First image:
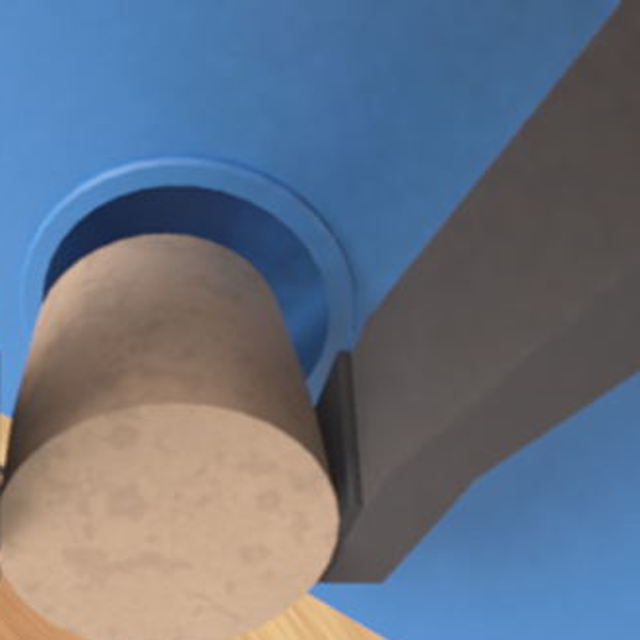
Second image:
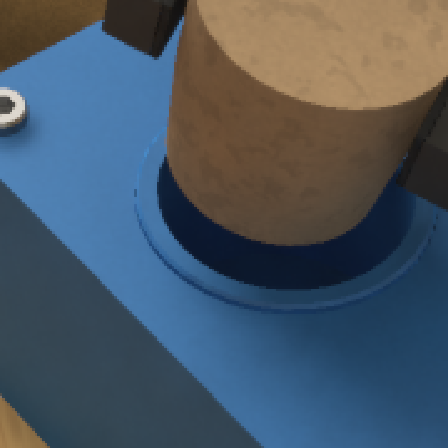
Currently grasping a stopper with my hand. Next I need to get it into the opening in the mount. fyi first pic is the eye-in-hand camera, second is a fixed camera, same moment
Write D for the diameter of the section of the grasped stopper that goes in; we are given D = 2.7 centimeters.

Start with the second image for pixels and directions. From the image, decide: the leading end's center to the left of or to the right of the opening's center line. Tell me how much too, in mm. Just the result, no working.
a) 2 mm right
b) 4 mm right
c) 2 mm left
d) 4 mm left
c

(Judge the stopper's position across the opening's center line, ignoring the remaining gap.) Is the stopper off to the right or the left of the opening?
It's off to the left.

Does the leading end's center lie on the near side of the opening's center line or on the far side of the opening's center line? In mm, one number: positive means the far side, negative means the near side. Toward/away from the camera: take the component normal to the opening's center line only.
1

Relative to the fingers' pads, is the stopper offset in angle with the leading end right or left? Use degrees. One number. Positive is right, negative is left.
2.6

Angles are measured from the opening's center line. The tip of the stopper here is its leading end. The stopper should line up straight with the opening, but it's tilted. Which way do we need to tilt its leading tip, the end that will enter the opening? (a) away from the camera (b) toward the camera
b

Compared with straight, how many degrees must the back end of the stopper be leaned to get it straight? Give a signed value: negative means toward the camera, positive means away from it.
+2.4°

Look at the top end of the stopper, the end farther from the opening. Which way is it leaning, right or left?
Right

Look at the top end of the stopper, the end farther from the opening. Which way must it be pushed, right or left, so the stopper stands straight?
Left

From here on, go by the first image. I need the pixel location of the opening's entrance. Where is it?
x=182, y=317

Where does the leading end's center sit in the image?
x=157, y=344

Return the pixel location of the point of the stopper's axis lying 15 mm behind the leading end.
x=160, y=450

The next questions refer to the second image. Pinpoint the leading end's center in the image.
x=273, y=158

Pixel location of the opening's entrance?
x=286, y=192

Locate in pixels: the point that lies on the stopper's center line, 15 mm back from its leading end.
x=305, y=69

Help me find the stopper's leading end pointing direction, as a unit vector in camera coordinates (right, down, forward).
[-0.15, 0.64, 0.75]

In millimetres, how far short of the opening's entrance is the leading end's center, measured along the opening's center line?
5 mm

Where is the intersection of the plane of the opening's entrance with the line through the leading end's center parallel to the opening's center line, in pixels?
x=271, y=187

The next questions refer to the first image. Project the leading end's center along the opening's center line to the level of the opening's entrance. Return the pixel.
x=164, y=315
